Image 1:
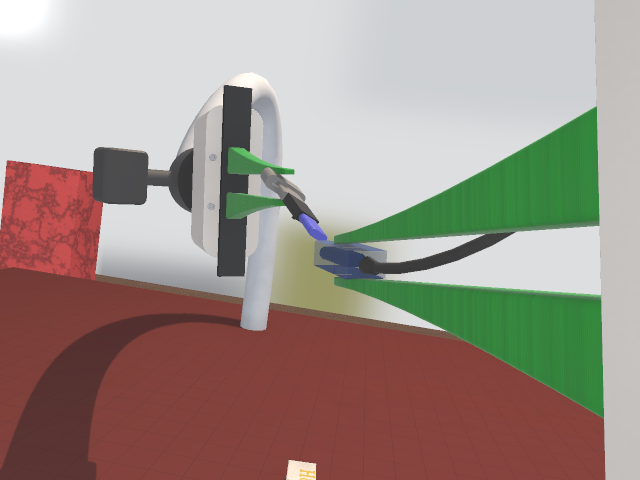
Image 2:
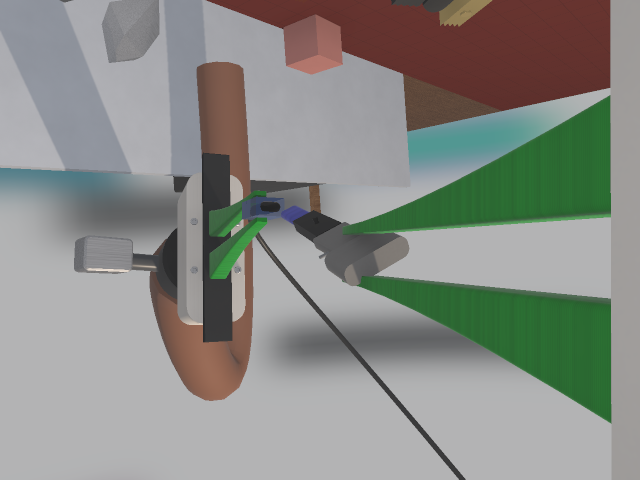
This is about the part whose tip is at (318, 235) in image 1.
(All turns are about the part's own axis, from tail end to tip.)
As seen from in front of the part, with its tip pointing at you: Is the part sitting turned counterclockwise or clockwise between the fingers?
Clockwise
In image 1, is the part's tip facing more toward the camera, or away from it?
Toward
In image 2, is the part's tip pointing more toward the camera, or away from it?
Away
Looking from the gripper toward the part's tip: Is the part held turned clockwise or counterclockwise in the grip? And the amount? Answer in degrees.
Counterclockwise, 30°
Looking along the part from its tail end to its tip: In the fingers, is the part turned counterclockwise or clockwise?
Counterclockwise
